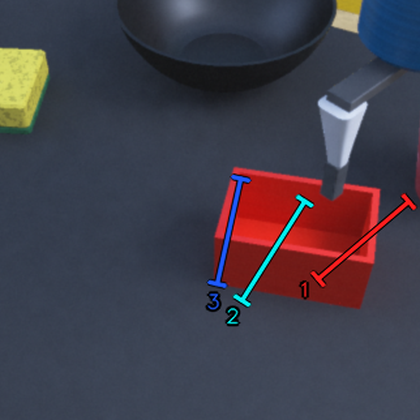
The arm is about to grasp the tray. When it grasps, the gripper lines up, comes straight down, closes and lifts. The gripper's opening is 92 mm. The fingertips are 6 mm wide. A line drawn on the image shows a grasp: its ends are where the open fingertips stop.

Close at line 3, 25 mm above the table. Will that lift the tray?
Yes
